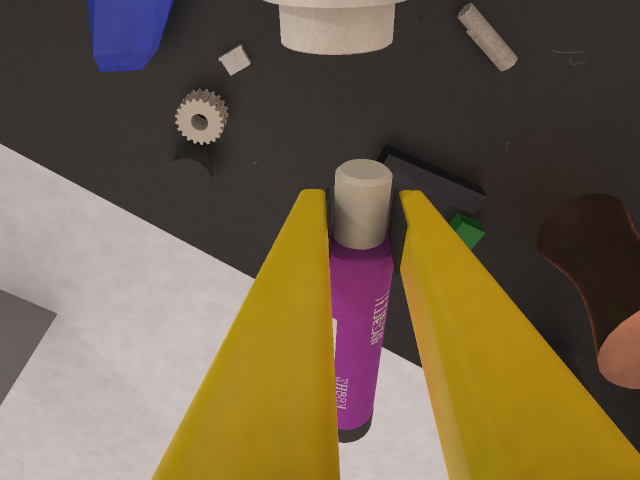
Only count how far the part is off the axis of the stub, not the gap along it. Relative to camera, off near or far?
Far

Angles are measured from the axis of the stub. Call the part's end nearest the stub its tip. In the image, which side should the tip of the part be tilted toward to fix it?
Left

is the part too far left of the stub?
yes
